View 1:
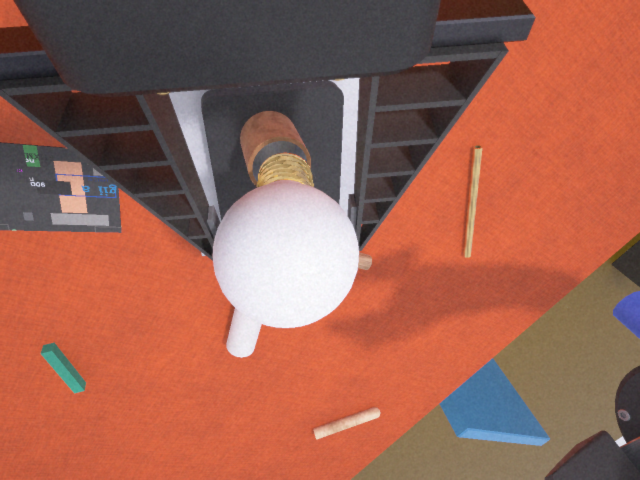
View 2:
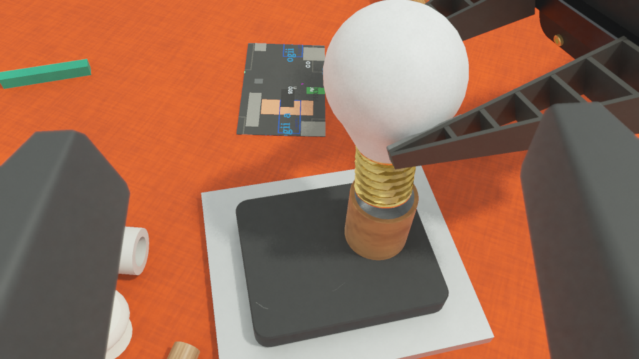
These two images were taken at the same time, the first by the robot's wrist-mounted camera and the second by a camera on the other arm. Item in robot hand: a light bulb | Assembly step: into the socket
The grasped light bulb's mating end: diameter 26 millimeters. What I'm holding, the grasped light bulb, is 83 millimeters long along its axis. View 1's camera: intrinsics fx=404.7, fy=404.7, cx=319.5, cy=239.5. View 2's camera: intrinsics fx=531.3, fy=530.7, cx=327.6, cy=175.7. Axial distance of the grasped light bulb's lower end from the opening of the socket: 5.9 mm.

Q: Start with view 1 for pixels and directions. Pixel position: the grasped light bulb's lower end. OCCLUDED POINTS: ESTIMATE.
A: x=285, y=176
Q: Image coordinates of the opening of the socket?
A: x=280, y=167
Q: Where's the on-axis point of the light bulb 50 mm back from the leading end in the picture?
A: x=286, y=241
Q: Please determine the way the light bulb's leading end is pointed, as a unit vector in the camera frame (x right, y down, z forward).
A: [-0.08, -0.62, 0.78]
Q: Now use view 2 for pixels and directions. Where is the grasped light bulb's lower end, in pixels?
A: x=383, y=188
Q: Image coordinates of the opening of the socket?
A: x=384, y=193
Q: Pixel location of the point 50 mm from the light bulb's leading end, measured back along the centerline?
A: x=392, y=92
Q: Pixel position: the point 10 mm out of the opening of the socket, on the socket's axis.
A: x=387, y=180
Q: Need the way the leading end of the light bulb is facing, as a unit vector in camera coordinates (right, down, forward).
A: [0.00, 0.74, 0.67]
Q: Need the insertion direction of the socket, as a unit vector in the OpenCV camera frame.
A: [-0.05, 0.61, 0.79]
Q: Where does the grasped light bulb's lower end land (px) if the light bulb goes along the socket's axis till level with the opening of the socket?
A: x=381, y=196
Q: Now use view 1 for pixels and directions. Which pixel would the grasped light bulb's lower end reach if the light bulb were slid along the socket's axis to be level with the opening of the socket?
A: x=282, y=170
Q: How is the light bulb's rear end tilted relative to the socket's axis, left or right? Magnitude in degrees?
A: Left, 10°
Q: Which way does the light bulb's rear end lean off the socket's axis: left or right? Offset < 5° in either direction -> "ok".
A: Left
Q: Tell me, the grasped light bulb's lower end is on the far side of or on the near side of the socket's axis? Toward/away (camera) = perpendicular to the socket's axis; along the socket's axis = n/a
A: Far side
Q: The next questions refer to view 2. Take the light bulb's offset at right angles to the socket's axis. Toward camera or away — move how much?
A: 1.8 mm away from the camera.
